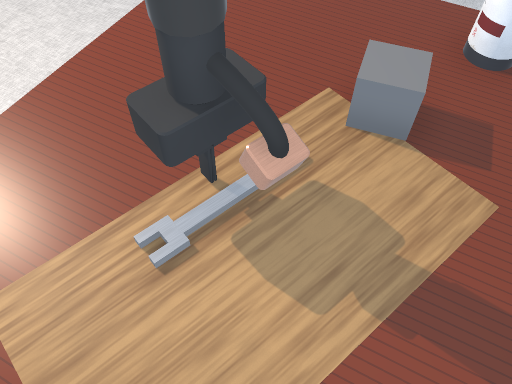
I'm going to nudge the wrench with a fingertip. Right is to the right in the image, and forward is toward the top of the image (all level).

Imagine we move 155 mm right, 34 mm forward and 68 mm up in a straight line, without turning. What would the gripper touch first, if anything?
Nothing
